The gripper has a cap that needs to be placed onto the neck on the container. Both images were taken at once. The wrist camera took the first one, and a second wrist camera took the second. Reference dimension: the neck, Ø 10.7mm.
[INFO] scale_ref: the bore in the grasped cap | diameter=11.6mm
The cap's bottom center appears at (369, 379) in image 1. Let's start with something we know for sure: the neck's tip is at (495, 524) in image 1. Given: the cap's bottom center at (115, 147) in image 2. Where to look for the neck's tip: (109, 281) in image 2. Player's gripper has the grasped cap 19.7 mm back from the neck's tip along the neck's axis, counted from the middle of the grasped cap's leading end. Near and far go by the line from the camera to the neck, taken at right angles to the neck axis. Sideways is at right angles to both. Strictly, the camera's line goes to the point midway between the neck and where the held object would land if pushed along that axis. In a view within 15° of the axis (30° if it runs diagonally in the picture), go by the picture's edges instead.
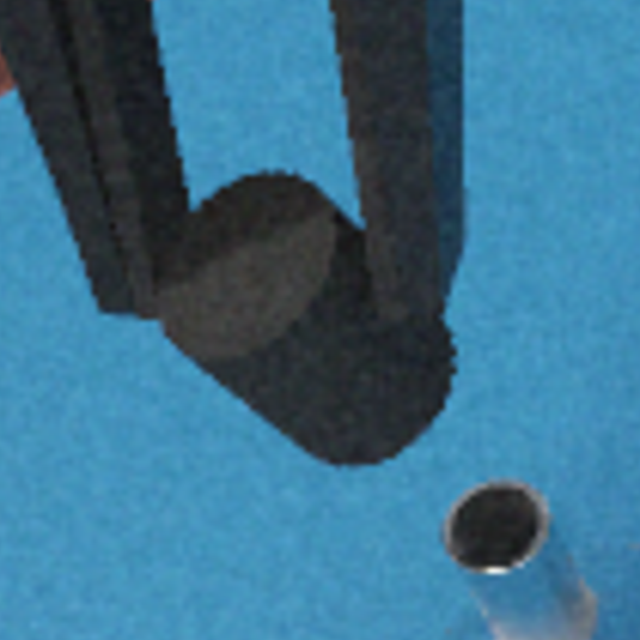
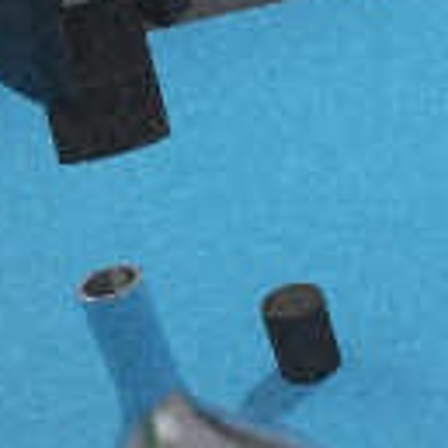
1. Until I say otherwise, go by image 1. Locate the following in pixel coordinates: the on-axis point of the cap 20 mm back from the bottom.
(252, 271)
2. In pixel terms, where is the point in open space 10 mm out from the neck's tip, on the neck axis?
(466, 467)
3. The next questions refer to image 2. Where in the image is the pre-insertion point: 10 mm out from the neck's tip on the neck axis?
(88, 223)
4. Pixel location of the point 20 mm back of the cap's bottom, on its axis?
(80, 14)
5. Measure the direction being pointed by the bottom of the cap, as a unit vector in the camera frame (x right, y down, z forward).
[0.23, 0.97, 0.09]
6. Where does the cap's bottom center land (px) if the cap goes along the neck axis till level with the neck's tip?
(153, 263)
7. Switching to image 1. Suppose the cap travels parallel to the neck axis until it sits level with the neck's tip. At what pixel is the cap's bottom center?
(433, 496)
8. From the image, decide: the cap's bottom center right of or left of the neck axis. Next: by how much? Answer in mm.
left, 4.0 mm
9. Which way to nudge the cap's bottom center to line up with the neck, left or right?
right
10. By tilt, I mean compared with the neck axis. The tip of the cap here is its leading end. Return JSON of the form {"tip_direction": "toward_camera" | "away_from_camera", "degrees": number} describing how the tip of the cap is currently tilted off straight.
{"tip_direction": "away_from_camera", "degrees": 3}
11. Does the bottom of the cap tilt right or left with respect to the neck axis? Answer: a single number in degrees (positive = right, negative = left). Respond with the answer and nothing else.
12
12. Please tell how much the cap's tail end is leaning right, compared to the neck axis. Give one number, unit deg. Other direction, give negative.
-12
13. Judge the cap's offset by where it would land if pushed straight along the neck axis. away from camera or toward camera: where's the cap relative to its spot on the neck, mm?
away from camera, 6.3 mm
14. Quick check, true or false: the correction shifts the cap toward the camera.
True
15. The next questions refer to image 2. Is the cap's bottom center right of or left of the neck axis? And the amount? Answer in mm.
right, 7.4 mm
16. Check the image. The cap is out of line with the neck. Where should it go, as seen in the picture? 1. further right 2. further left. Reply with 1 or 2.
2
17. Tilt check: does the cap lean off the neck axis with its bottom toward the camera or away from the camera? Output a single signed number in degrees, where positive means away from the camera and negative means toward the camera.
-12
